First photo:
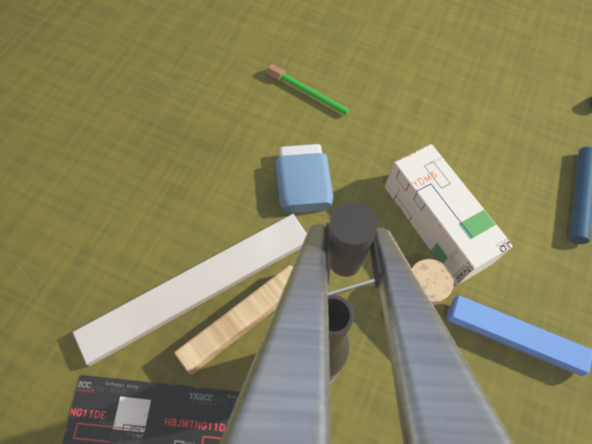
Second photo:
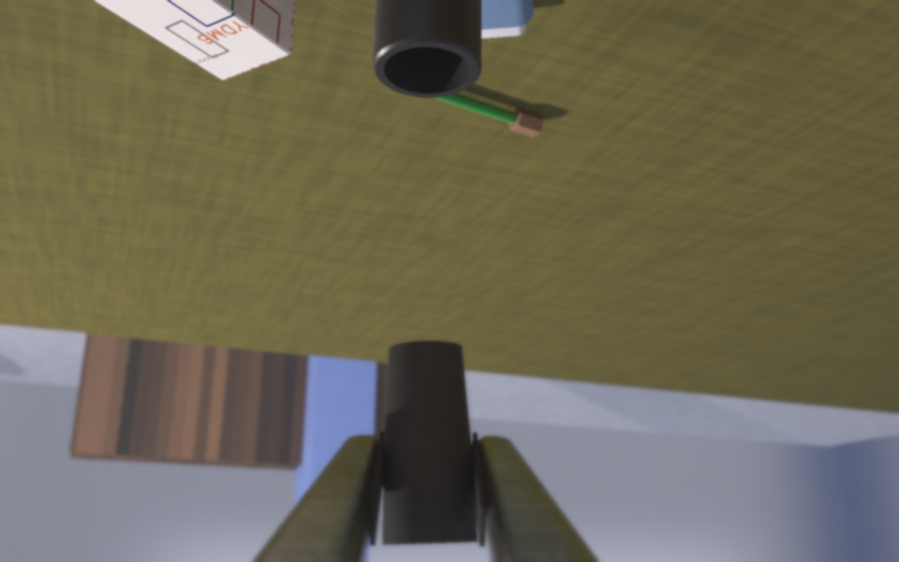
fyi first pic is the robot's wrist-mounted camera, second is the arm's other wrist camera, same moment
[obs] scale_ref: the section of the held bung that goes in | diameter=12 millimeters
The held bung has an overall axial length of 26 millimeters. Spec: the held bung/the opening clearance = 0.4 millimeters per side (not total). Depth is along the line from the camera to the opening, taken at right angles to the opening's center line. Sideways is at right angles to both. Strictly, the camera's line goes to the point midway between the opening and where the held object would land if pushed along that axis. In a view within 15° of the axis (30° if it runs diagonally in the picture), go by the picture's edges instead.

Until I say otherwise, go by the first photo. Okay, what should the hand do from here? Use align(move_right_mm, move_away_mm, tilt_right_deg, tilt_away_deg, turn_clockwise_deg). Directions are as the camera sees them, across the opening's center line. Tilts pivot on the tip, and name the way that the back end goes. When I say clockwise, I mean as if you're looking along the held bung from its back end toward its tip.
align(2.6, -6.0, 3, -1, 0)
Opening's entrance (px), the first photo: [333, 314]
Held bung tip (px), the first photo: [345, 261]
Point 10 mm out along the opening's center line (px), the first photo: [336, 307]
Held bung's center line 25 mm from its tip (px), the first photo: [353, 224]
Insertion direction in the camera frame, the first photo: [-0.03, 0.42, 0.91]
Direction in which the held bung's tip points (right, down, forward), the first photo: [0.01, 0.46, 0.89]
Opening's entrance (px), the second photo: [427, 71]
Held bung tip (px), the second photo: [425, 348]
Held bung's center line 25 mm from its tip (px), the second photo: [429, 533]
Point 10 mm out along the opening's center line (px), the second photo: [425, 132]
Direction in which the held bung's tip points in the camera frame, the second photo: [-0.03, -0.96, 0.28]
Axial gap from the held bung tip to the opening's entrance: 40 mm
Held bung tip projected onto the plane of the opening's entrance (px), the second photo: [430, 94]
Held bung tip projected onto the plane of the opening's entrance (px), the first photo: [332, 298]
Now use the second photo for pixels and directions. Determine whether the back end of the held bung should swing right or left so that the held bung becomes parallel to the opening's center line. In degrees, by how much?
Left, 2°
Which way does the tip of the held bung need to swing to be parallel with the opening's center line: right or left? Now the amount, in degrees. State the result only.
Right, 2°
